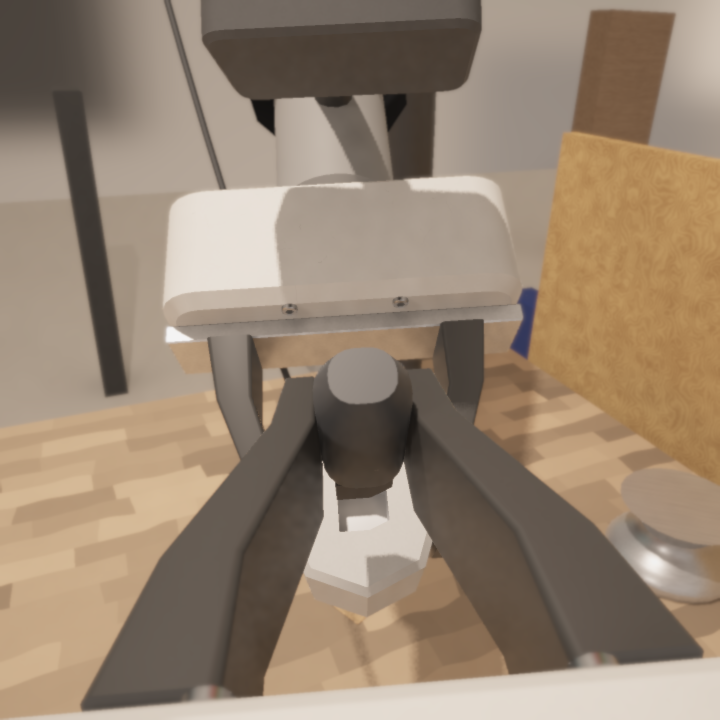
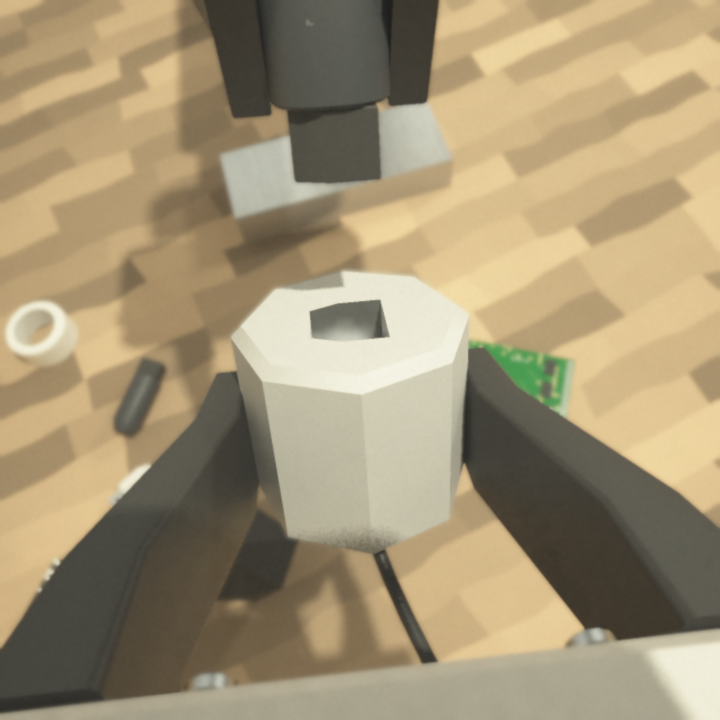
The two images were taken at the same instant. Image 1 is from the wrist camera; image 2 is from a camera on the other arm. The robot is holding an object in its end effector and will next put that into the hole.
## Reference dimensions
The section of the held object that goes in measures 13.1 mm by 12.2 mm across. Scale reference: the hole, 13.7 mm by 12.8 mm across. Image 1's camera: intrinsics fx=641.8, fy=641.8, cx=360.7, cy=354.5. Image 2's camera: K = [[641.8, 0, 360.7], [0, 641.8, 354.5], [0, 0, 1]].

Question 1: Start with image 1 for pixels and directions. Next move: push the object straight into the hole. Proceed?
Yes. It's lined up and straight, so guide it straight in.
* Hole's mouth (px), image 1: (362, 503)
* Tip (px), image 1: (362, 469)
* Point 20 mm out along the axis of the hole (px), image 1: (362, 477)
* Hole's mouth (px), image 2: (347, 320)
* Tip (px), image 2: (335, 170)
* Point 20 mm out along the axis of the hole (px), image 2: (338, 206)
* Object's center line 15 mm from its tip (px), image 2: (327, 60)
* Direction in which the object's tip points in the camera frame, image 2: [0.06, 0.85, 0.53]
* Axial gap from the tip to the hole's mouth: 25.4 mm
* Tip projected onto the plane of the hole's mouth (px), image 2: (347, 320)
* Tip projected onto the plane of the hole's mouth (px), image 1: (362, 503)

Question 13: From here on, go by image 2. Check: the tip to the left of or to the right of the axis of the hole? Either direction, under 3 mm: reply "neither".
neither
